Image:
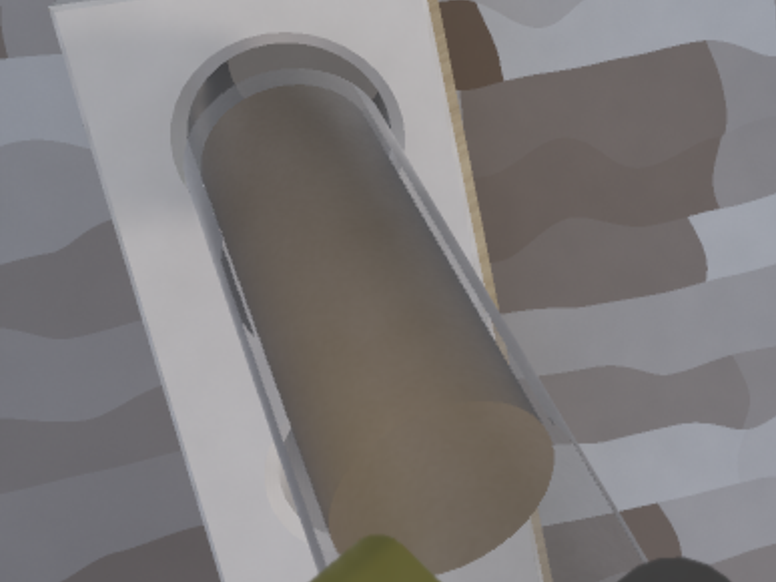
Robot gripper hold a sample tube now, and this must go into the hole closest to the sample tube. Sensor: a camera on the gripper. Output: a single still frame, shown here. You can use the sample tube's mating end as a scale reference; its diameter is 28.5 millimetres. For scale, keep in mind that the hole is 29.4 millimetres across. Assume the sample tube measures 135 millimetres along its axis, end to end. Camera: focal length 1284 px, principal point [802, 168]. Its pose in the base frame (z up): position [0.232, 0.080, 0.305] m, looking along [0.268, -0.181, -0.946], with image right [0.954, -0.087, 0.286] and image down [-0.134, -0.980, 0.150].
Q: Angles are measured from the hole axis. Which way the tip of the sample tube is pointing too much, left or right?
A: It points too much to the left.

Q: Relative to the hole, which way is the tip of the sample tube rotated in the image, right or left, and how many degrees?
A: Left, 17.3 degrees

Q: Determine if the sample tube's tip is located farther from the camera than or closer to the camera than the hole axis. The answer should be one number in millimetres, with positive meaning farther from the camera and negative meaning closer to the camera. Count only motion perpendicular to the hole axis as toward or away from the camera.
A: 0.0

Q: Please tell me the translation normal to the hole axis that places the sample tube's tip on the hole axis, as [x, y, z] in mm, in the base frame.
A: [0.0, 0.0, 0.0]

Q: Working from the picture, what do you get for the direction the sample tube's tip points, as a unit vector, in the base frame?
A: [-0.23, 0.40, -0.89]

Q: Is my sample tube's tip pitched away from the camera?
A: No.

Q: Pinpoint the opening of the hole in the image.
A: [290, 140]

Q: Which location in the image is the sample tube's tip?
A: [288, 152]

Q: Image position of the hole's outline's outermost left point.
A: [186, 120]

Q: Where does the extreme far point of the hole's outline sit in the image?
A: [272, 229]

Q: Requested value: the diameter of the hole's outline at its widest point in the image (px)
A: 206 px

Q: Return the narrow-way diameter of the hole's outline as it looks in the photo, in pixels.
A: 184 px

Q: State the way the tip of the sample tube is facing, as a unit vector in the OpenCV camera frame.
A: [-0.51, -0.49, 0.71]

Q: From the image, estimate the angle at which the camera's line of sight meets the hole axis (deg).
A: 16.1°

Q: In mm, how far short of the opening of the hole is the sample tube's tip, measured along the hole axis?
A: 7.0 mm

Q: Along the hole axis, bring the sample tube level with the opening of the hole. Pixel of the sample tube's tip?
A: [290, 139]

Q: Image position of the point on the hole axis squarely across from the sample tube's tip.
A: [288, 153]
